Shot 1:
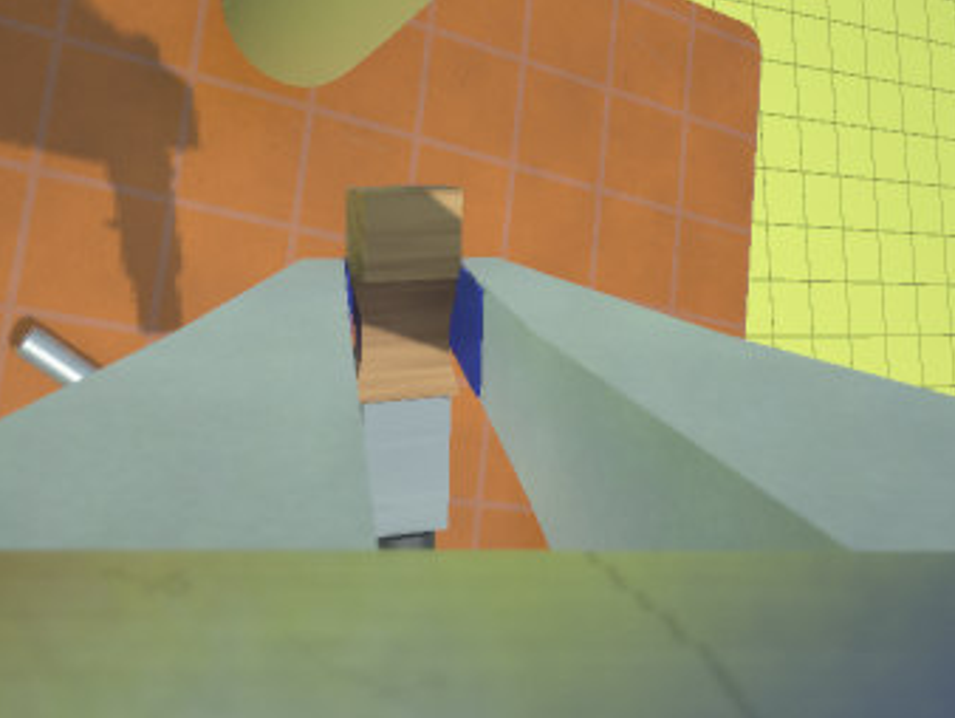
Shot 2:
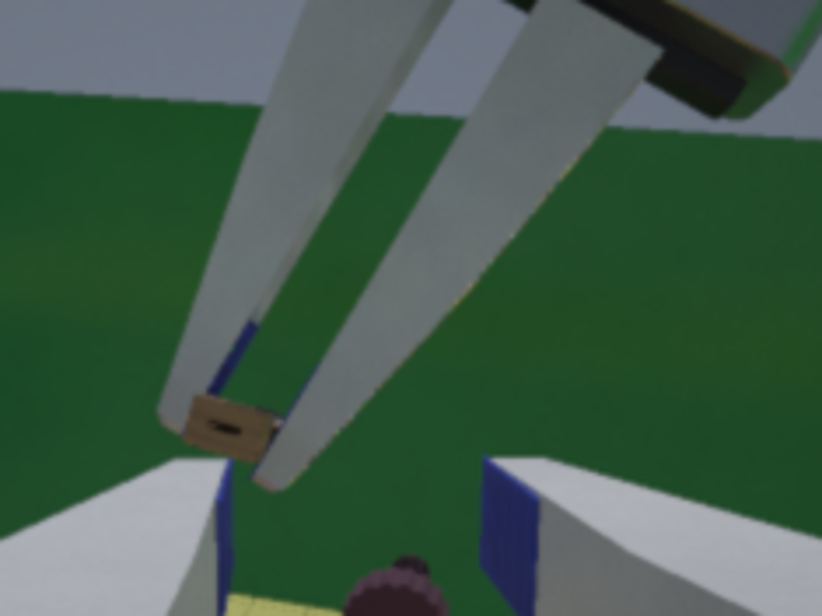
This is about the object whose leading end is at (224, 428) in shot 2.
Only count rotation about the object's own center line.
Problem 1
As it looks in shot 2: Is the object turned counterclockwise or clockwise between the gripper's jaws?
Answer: Counterclockwise

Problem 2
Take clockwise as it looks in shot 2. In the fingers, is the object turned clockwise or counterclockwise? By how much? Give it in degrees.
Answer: Counterclockwise, 15 degrees

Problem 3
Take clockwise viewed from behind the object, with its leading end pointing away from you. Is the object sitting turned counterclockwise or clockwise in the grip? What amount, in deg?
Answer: Clockwise, 15 degrees
